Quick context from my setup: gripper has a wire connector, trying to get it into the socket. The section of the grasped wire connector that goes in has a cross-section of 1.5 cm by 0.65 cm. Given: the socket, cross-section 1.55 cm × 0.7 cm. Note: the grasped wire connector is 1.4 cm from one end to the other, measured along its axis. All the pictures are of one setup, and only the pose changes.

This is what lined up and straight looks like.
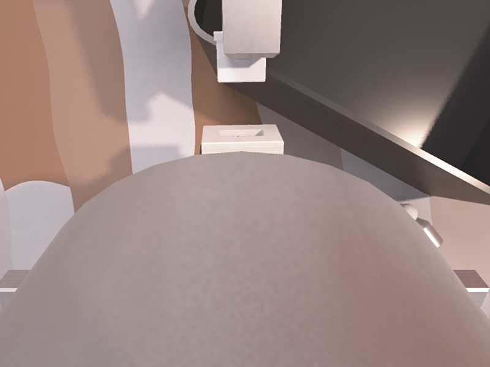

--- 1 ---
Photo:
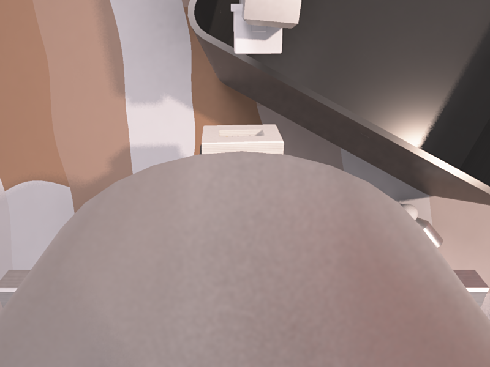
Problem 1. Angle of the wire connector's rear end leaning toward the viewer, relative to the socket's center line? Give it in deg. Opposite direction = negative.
-1.0
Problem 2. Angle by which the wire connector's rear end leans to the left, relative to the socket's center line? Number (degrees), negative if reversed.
+0.2
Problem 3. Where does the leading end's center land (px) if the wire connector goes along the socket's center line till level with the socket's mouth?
[256, 127]
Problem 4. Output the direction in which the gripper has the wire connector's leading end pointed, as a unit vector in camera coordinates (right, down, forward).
[0.01, 0.90, 0.43]
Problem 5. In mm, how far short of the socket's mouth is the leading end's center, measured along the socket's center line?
25.4 mm
